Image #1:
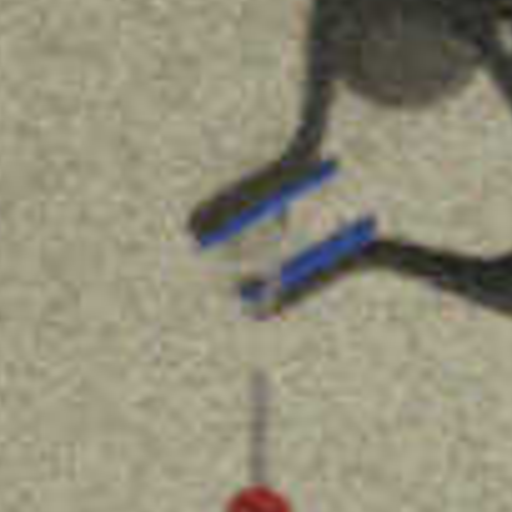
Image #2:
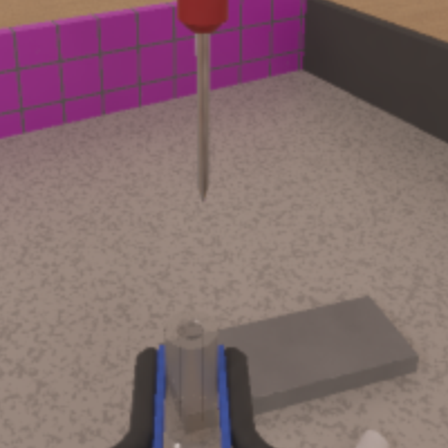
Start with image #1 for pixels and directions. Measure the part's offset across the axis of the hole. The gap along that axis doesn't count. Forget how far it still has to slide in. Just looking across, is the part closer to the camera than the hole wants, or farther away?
closer

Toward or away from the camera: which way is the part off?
Toward the camera

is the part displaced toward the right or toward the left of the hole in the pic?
toward the right
